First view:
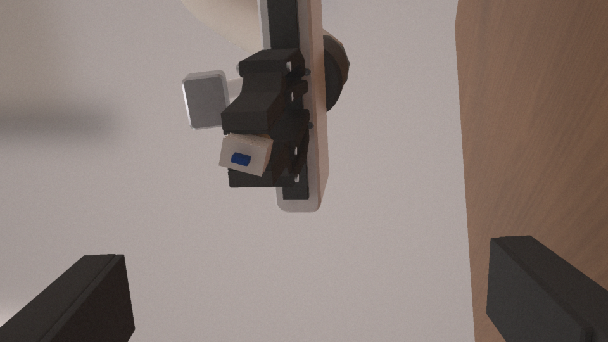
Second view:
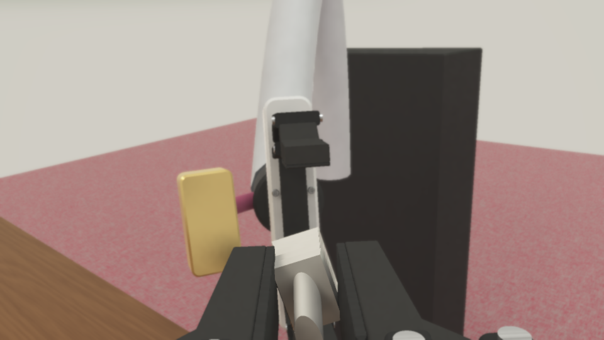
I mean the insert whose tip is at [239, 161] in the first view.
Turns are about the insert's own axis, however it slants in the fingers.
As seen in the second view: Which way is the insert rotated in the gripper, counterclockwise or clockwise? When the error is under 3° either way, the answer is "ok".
Counterclockwise

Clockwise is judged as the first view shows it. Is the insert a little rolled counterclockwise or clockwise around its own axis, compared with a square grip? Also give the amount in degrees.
Clockwise, 16°

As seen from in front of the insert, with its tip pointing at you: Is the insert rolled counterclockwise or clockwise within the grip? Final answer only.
Clockwise
